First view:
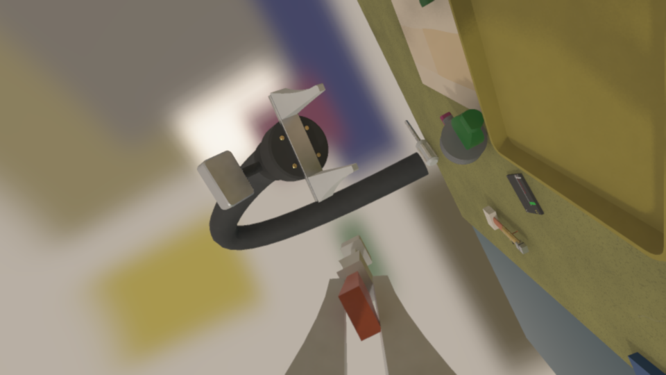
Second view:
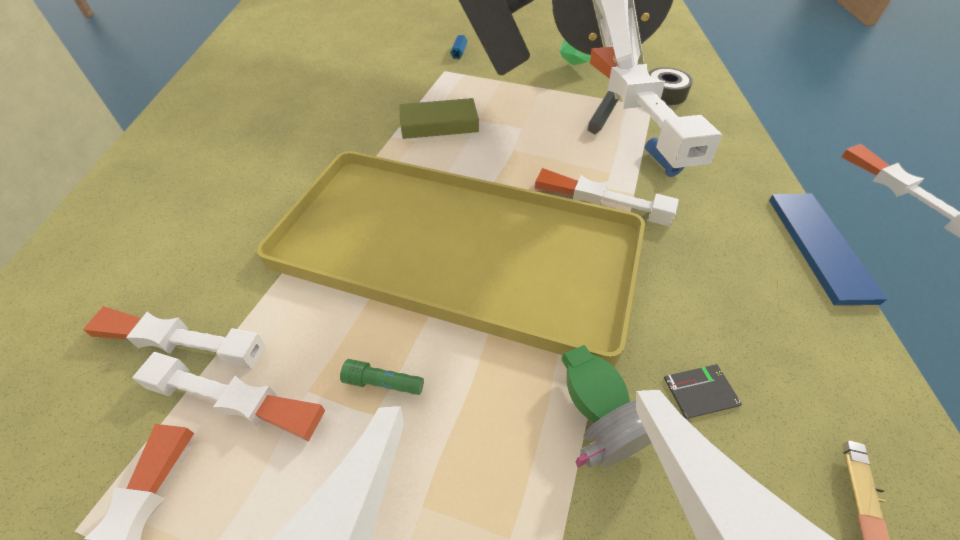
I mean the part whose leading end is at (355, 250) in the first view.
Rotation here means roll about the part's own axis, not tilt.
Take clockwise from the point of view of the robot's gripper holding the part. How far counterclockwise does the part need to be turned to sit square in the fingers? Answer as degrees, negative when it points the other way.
-23

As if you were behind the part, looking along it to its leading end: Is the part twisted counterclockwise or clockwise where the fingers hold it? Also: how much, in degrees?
counterclockwise, 23 deg

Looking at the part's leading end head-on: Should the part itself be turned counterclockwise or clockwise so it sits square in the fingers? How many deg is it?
counterclockwise, 23 deg

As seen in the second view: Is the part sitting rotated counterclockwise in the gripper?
no

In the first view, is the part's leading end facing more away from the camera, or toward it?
away
